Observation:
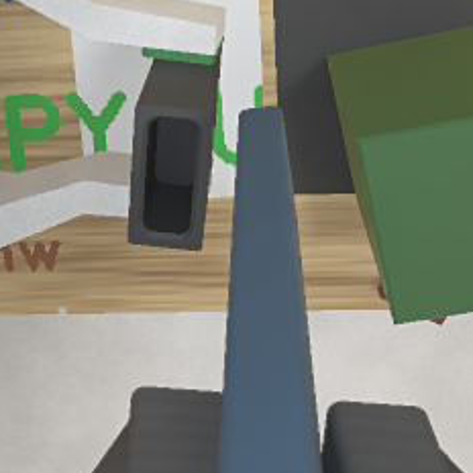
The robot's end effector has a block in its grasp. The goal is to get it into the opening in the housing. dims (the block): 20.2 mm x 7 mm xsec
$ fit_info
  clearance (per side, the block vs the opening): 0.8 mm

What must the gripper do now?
Twist the block 13 degrees clockwise, as seen from its back end. Move the block 16.2 mm left and 8.9 mm to the far side. Then guide it straight in.
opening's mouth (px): (169, 179)
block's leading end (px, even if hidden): (267, 165)
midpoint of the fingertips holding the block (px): (274, 436)
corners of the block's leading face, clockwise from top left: (241, 111), (278, 107), (293, 217), (258, 221)
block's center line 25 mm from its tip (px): (270, 240)
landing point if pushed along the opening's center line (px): (267, 142)
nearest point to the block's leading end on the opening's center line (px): (163, 204)
